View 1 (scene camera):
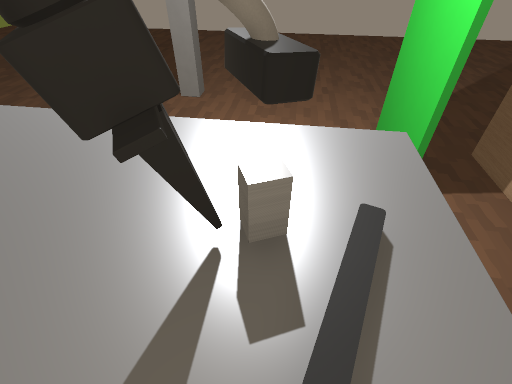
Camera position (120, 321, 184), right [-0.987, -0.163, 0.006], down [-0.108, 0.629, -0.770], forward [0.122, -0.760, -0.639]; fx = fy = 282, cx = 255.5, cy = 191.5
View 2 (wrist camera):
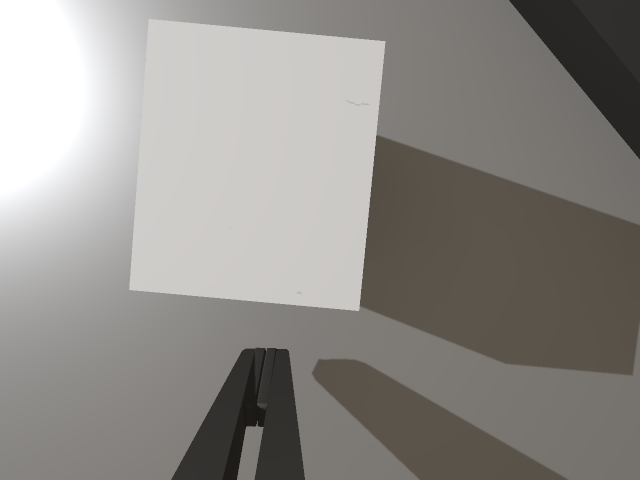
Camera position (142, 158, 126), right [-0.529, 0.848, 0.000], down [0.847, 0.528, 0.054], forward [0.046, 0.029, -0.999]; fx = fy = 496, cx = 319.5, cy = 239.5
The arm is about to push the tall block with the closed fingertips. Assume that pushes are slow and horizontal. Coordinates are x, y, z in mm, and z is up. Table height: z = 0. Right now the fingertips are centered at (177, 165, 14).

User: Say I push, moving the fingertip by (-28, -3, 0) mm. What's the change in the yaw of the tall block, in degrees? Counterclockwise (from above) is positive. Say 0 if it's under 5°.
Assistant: 12

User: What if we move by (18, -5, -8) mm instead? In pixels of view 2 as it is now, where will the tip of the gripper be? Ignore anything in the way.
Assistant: (215, 400)

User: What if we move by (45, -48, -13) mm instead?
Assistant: (22, 389)

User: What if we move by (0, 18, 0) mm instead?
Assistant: (332, 397)
